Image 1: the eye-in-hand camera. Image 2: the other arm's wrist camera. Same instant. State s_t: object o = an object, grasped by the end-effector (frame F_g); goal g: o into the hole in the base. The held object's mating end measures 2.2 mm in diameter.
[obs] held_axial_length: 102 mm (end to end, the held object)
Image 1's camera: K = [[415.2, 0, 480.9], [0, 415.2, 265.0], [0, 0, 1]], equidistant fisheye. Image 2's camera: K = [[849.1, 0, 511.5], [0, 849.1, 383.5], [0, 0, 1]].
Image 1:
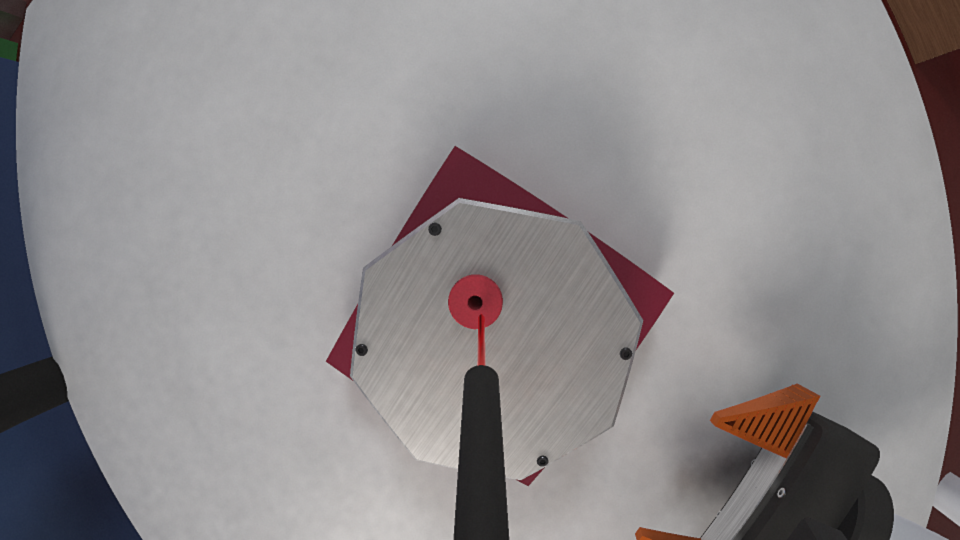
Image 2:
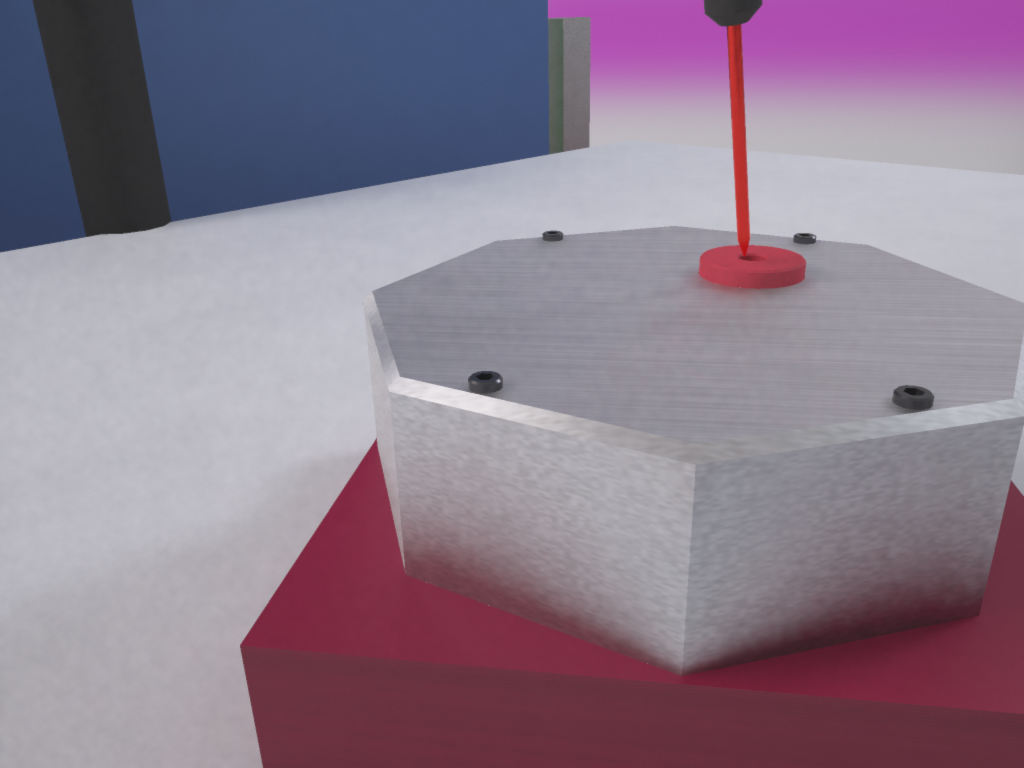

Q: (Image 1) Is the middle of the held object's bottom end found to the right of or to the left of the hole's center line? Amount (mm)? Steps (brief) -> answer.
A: Leading end at (481, 314), hole at (475, 302)
Gap along the axis ≈ 1.1 mm
Pushed straight in, it lands at (481, 313)
Its miss has a component of 6.5 px right
Scale that way ≈ 3.0 px/mm
Offset = 6.5 / 3.0 = 2.2 mm
Final answer: Right, 2.2 mm
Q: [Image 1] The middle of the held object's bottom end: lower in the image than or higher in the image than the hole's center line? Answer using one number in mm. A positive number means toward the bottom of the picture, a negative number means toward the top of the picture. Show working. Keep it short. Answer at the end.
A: Leading end at (481, 314), hole at (475, 302)
Gap along the axis ≈ 1.1 mm
Pushed straight in, it lands at (481, 313)
Its miss has a component of 10.4 px toward the bottom of the picture
Scale that way ≈ 2.94 px/mm
Offset = 10.4 / 2.94 = 3.5 mm
Final answer: 3.5
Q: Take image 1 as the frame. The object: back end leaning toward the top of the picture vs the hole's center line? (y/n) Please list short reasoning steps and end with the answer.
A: Leading end at (481, 314)
50 mm back along its center line: (481, 402)
If it were straight, that would be at (466, 362)
The difference has a component of 42.0 px toward the bottom of the picture
At about 4.22 px/mm, that's 42.0 / 4.22 = 10.0 mm
Its back end leans asin(10.0 / 50) = 12° that way, so its leading end points toward the top of the picture
Final answer: No
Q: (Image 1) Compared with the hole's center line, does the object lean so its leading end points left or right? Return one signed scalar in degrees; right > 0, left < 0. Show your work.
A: Leading end at (481, 314)
50 mm back along its center line: (481, 402)
If it were straight, that would be at (466, 362)
The difference has a component of 14.2 px right
At about 4.58 px/mm, that's 14.2 / 4.58 = 3.1 mm
Its back end leans asin(3.1 / 50) = 4° that way, so its leading end points left
Final answer: -4
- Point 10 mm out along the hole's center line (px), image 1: (472, 308)
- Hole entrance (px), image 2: (752, 256)
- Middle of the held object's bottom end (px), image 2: (744, 256)
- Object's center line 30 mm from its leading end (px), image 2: (736, 79)
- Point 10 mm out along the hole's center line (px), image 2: (757, 200)
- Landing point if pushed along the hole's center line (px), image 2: (744, 262)
